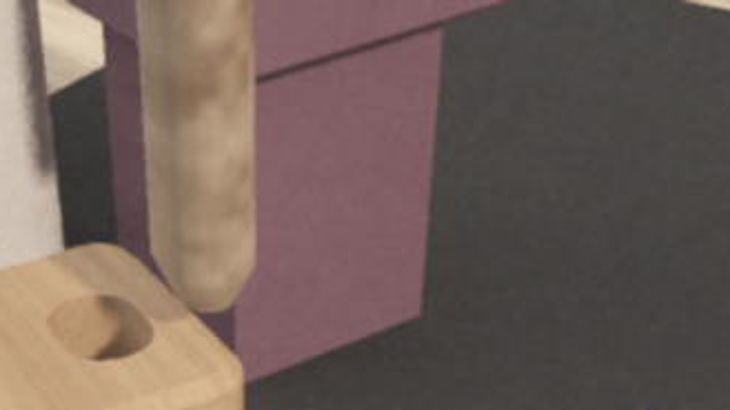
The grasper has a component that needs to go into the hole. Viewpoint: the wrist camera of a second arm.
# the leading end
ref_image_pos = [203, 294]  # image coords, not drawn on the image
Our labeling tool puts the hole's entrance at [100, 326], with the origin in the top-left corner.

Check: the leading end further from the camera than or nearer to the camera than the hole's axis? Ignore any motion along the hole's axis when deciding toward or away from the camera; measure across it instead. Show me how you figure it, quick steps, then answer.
Leading end at [203, 294], hole at [100, 326]
Gap along the axis ≈ 4.2 mm
Pushed straight in, it lands at [205, 333]
Its miss has a component of 13.4 px nearer to the camera
Scale that way ≈ 5.55 px/mm
Offset = 13.4 / 5.55 = 2.4 mm
Answer: Nearer
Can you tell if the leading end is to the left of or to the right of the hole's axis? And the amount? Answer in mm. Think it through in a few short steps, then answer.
Leading end at [203, 294], hole at [100, 326]
Gap along the axis ≈ 4.2 mm
Pushed straight in, it lands at [205, 333]
Its miss has a component of 104.3 px to the right
Scale that way ≈ 10.45 px/mm
Offset = 104.3 / 10.45 = 10.0 mm
Answer: 10.0 mm right
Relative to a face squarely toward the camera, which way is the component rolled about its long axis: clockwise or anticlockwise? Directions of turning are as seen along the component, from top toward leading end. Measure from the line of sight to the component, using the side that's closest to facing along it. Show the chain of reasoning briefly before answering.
Across its leading end, its midline runs from [181, 301] to [226, 287]
Square to the camera, that would run from [178, 295] to [229, 293]
So it's rolled about 26° anticlockwise
Answer: Anticlockwise
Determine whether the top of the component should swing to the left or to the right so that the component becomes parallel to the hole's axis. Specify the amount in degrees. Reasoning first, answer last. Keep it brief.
Leading end at [203, 294]
20 mm back along its center line: [196, 84]
If it were straight, that would be at [196, 84]
The difference has a component of 0.0 px to the left
At about 11.93 px/mm, that's 0.0 / 11.93 = 0.0 mm
Its top leans asin(0.0 / 20) = 0° that way
Answer: 0°
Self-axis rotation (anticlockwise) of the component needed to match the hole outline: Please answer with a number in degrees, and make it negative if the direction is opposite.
0
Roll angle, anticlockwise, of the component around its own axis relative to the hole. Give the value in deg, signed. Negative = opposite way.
0
